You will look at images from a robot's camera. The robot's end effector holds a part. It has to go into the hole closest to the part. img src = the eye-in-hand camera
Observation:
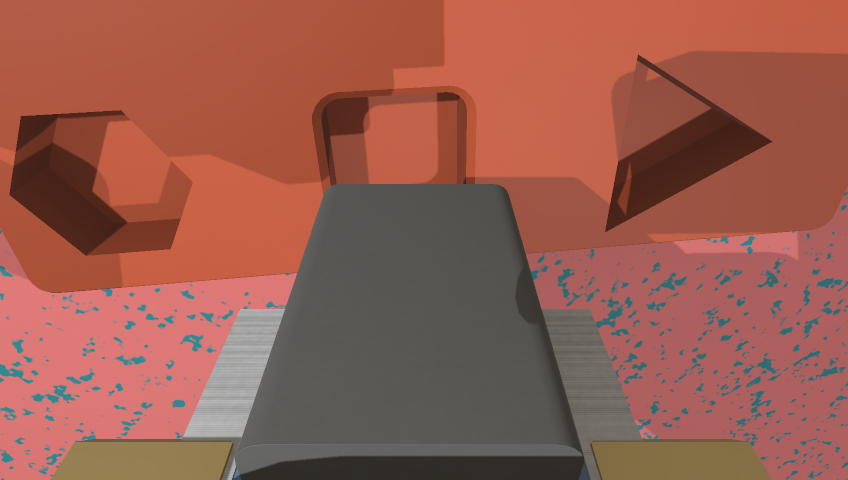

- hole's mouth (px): (398, 167)
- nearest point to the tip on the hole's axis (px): (411, 257)
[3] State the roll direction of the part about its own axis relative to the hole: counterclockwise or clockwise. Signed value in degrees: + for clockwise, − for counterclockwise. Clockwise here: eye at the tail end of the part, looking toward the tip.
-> +2
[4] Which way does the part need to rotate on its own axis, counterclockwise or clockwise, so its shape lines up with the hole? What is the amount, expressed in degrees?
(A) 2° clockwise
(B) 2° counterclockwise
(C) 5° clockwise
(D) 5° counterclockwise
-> B
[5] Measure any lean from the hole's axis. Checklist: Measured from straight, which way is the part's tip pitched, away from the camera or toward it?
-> The tip is pitched 3° toward the camera.
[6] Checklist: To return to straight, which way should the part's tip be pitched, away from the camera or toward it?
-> The tip should be pitched 3° away from the camera.
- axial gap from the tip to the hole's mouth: 41.4 mm
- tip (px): (416, 259)
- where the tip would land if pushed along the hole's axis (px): (402, 169)
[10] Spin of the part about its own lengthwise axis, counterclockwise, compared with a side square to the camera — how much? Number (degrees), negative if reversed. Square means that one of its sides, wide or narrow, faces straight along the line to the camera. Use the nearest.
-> +1
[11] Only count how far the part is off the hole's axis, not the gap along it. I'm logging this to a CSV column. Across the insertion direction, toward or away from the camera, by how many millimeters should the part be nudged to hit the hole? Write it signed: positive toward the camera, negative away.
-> 0.6
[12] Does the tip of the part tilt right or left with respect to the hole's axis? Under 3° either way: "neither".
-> right
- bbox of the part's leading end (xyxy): [321, 183, 511, 321]
